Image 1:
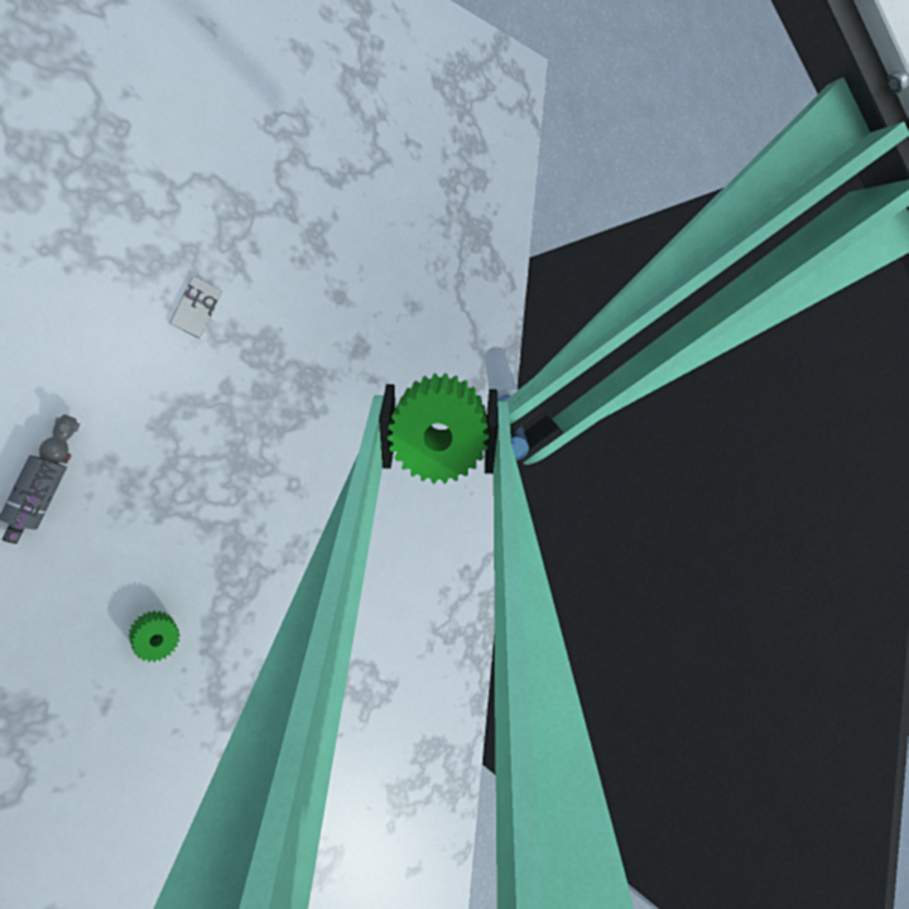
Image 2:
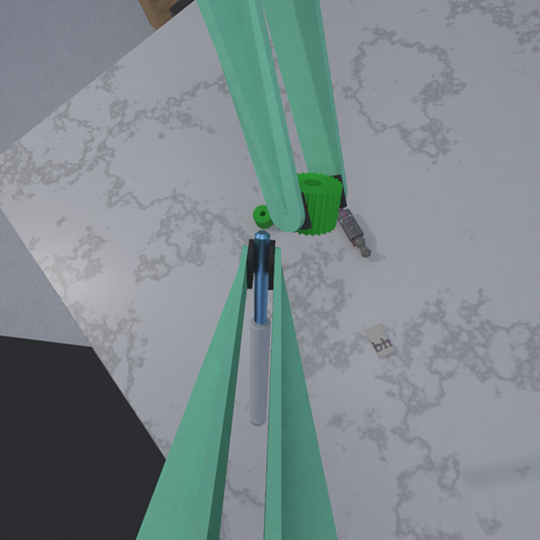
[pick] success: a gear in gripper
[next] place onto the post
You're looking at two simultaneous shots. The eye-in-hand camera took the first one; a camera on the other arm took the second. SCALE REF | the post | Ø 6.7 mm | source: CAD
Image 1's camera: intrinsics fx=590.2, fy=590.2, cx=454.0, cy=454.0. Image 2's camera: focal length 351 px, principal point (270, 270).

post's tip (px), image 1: (516, 450)
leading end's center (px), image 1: (441, 416)
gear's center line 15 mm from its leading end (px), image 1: (438, 433)
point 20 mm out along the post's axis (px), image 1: (522, 477)
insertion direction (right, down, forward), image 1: [0.02, -0.34, 0.94]
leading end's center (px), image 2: (308, 222)
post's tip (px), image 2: (262, 232)
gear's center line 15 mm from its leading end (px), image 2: (312, 190)
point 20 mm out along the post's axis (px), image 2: (263, 187)
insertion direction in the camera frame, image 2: [-0.03, 0.80, 0.59]
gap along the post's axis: 0 mm
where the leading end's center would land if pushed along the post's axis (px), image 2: (308, 222)
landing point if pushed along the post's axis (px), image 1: (441, 416)
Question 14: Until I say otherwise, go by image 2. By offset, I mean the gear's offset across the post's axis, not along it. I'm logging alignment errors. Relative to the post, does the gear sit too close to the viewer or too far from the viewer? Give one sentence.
It sits too far from the viewer.
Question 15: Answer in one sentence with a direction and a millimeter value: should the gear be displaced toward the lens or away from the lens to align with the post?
It should be displaced 11 mm toward the lens.
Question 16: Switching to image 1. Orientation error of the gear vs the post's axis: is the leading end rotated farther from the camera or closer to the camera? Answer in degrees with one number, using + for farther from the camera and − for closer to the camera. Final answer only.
0.0
